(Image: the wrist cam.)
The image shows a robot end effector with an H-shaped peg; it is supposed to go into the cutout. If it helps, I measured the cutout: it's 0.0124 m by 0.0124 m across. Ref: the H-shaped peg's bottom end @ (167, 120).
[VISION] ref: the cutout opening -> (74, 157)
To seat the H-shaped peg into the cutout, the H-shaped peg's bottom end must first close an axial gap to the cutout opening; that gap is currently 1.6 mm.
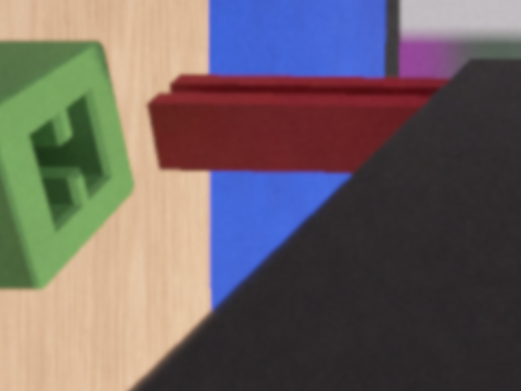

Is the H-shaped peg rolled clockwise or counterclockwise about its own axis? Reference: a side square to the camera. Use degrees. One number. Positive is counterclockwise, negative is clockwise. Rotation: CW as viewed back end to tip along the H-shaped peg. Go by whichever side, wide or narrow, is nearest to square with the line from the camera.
26
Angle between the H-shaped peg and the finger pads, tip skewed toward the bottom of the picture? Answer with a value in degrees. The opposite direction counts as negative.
-1
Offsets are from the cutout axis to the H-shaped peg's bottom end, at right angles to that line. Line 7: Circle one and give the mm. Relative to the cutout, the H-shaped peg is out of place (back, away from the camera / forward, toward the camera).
Back, away from the camera, 21.9 mm
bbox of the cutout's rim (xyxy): [36, 94, 106, 224]
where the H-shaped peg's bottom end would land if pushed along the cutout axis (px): (158, 120)
